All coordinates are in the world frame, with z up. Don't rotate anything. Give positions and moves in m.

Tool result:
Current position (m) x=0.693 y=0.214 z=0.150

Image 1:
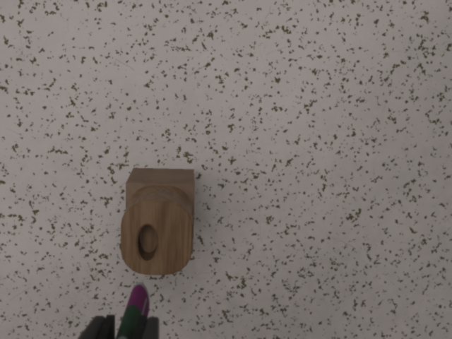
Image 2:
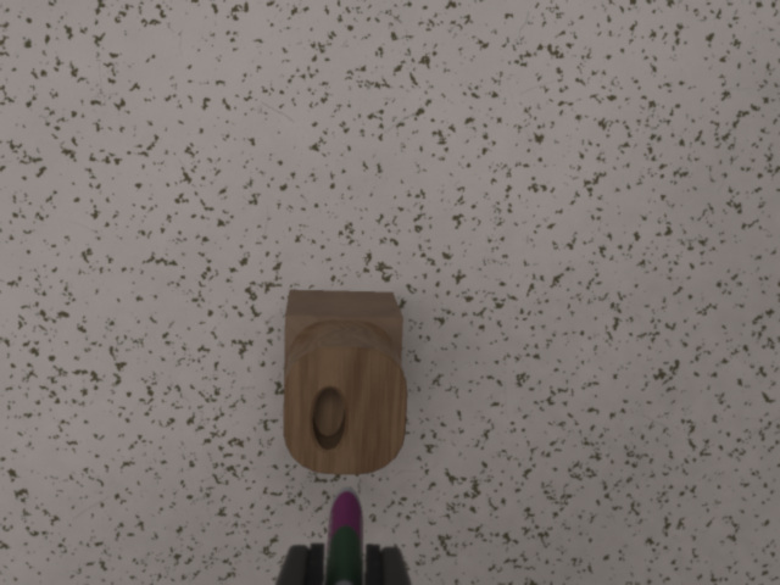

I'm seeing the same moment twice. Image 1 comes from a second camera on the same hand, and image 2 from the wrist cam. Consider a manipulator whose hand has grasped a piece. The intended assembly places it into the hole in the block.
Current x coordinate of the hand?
0.693 m

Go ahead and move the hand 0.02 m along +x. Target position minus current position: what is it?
x=0.020 y=0.000 z=0.000
